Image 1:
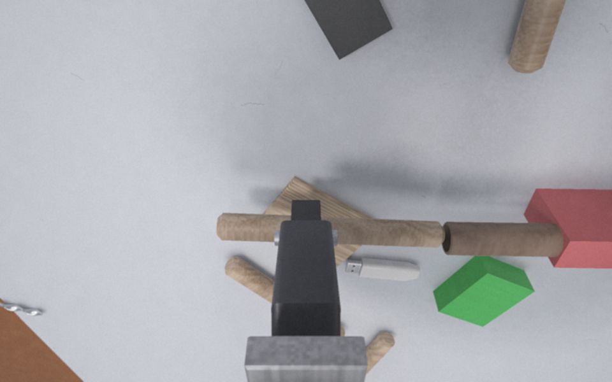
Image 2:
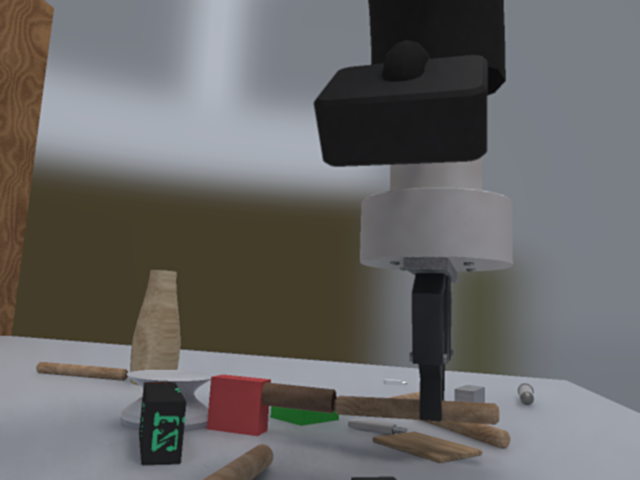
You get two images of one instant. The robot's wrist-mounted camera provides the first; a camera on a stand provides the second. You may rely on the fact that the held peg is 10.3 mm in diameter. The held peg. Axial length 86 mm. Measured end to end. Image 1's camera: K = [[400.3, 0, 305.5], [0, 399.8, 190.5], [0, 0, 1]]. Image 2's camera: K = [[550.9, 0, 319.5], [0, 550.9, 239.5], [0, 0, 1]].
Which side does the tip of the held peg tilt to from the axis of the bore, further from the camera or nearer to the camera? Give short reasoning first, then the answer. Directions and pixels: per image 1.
If it were straight, the held peg would be seen about 72° from end-on
It's seen about 66° from end-on
Its tail end leans 72 - 66 = 6° nearer to the camera, so its tip points further from the camera
So: further

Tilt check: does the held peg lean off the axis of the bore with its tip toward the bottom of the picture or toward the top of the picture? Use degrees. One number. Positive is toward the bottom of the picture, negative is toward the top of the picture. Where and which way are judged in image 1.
1

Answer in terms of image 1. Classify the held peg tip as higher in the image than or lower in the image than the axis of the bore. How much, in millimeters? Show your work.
Tip at [441, 234], bore at [446, 238]
Gap along the axis ≈ 1.6 mm
Pushed straight in, it lands at [445, 234]
Its miss has a component of 3.7 px toward the top of the picture
Scale that way ≈ 2.59 px/mm
Offset = 3.7 / 2.59 = 1.4 mm
So: higher, 1.4 mm
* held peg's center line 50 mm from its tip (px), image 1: [313, 229]
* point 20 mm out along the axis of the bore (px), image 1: [394, 237]
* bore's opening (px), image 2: [333, 401]
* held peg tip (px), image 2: [336, 405]
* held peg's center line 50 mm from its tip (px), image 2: [426, 410]
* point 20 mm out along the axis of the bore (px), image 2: [369, 405]
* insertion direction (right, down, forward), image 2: [-0.96, -0.02, 0.29]
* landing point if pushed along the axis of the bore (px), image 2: [333, 404]

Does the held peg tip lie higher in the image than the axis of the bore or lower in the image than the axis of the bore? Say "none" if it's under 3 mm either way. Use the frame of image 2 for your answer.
none

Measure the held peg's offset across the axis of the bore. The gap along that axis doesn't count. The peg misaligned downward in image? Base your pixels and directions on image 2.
Yes
